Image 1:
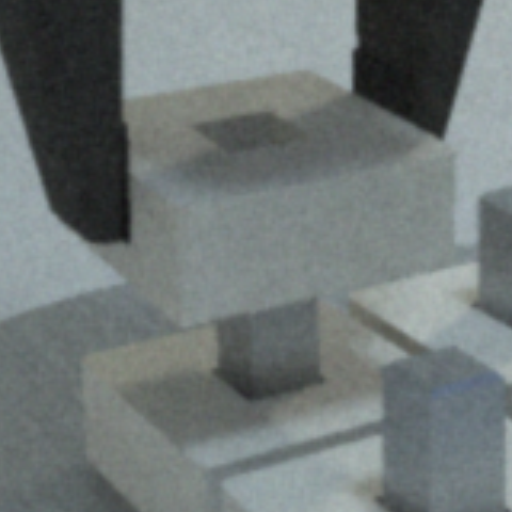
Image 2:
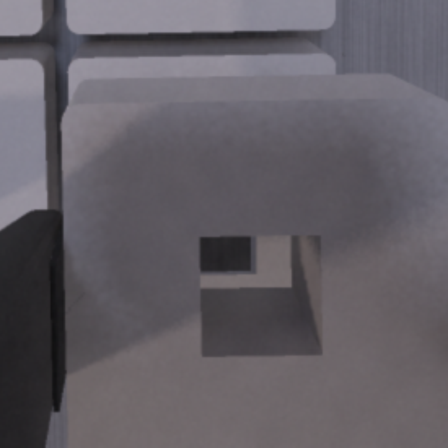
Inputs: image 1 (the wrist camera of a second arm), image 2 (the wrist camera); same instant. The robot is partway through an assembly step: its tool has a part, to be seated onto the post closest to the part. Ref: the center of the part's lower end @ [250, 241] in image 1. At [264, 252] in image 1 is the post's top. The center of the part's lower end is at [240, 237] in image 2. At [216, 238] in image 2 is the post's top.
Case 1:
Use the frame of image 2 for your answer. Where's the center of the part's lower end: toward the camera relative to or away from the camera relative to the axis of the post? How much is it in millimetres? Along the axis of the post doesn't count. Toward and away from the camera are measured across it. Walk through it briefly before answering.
Image 2: leading end at [240, 237], post at [216, 238]
Image 1: leading end at [250, 241], post at [264, 252]
Let g be the gap along the axis, d the offset away from image 2's camera, and s the offset to the right in image 2
s ≈ 3.4 mm
In image 2 it looks 0.7 mm out along the axis: 0.42 g + 0.91 d - 0.03 s = 0.7
In image 1 it looks 1.9 mm out along the axis: 0.93 g + 0.26 d - 0.24 s = 1.9
Solving: g = 3.1 mm, d = -0.5 mm
Answer: Toward, 0.5 mm
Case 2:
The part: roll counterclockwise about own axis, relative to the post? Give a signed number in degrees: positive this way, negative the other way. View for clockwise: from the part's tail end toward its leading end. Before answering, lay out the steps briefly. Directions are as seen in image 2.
Across its leading end, its midline runs from [77, 240] to [403, 235]
Matched to the post, that would run from [77, 240] to [403, 235]
So it's rolled about 0°
Answer: 0
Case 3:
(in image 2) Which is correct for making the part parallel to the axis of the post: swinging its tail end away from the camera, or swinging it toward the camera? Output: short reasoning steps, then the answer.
If it were straight, the part would be seen about 25° from end-on
It's seen about 22° from end-on
Its tail end leans 25 - 22 = 3° toward the camera, so its leading end points away from the camera
Answer: Away
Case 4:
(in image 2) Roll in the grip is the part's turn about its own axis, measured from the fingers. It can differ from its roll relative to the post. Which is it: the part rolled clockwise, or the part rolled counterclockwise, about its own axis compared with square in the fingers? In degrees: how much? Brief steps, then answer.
Across its leading end, its midline runs from [77, 240] to [403, 235]
Square in the fingers, that would run from [77, 240] to [403, 235]
So it's rolled about 0°
Answer: 0°
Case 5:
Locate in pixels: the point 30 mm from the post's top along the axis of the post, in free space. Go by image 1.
[259, 70]
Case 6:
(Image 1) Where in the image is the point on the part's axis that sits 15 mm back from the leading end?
[250, 151]
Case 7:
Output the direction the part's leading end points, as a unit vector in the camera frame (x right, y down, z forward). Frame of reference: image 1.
[-0.01, 0.95, 0.32]
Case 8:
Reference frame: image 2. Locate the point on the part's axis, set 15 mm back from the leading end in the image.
[256, 283]
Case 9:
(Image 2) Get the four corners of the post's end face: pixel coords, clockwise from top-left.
[181, 205], [250, 204], [251, 271], [182, 272]
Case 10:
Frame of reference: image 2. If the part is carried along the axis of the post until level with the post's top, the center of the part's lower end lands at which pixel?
[237, 229]
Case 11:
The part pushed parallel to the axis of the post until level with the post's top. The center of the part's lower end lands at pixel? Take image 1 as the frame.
[251, 259]
